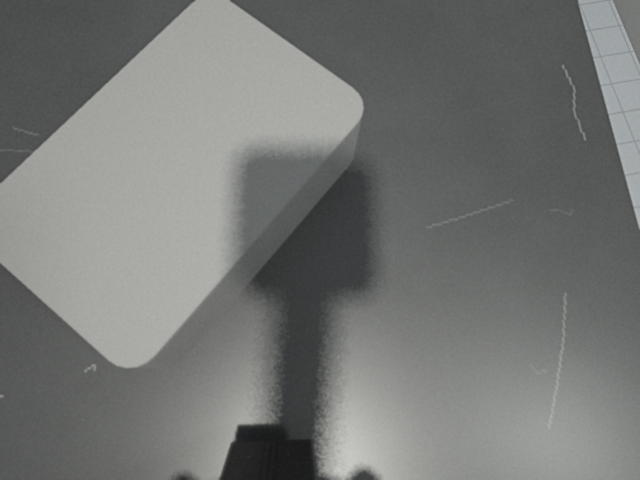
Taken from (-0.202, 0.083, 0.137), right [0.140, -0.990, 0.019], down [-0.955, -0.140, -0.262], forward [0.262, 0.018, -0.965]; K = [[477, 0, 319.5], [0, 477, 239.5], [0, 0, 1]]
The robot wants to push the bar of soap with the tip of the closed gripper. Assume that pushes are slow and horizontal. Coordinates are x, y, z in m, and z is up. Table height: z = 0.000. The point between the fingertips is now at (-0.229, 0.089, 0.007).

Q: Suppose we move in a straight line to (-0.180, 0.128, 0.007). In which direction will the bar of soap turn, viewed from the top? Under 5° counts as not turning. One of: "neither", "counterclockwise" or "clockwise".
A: clockwise

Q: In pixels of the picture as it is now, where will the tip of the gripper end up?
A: (161, 265)

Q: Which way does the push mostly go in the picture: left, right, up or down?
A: up

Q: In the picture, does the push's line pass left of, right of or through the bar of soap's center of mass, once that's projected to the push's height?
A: Left of it
